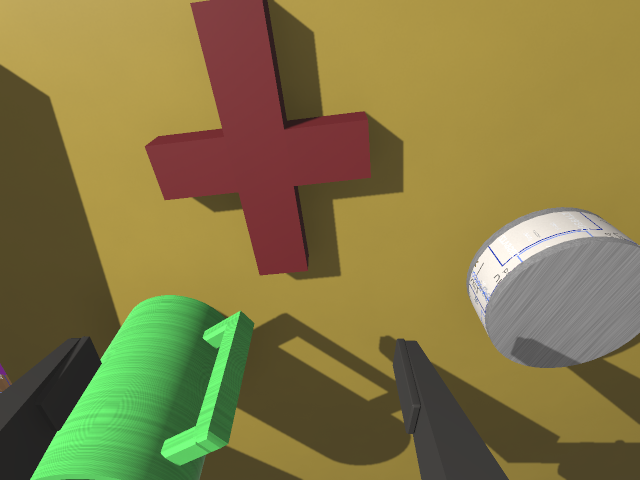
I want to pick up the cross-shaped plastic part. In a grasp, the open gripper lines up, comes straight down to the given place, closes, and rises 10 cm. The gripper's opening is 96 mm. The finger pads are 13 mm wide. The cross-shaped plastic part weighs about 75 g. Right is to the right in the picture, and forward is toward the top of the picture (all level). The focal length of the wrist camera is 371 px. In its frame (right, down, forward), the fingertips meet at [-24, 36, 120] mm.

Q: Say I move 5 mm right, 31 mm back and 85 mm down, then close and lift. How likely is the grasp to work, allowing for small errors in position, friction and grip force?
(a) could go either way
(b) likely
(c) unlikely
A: a
